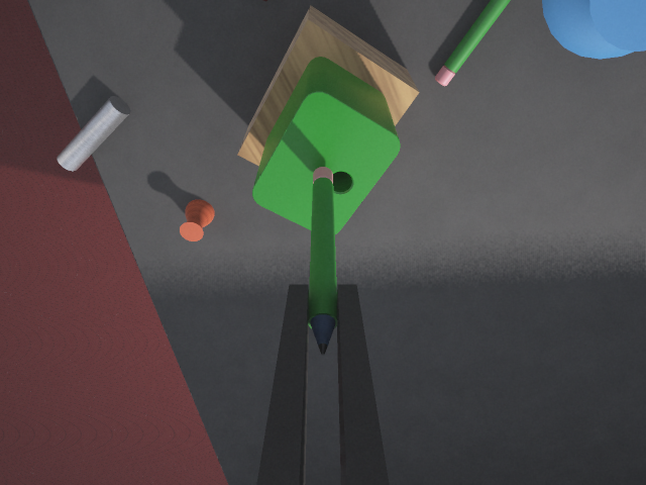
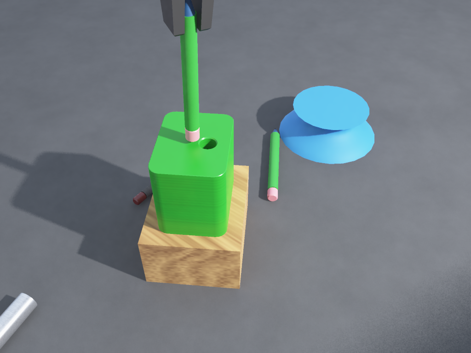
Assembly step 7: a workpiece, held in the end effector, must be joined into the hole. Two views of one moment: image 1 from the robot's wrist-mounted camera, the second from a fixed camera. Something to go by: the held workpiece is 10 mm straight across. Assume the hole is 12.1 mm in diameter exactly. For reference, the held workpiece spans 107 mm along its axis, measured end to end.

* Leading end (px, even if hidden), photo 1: [323, 174]
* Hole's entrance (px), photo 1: [340, 182]
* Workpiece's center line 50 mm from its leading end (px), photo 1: [323, 238]
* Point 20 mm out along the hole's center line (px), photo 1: [341, 202]
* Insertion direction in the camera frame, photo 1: [0.01, -0.59, 0.81]
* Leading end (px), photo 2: [192, 138]
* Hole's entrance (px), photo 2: [207, 143]
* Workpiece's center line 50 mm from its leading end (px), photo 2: [190, 79]
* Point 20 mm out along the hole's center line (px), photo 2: [206, 120]
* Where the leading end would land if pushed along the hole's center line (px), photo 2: [192, 141]
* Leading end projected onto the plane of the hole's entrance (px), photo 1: [323, 171]
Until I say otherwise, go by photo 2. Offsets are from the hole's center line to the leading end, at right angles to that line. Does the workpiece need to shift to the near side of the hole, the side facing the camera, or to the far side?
near
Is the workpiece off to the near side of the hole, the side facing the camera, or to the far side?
far
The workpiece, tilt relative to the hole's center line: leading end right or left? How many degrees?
Left, 2°
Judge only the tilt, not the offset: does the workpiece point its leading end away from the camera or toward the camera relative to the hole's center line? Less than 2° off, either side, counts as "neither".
Away
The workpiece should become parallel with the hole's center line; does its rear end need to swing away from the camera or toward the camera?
Away
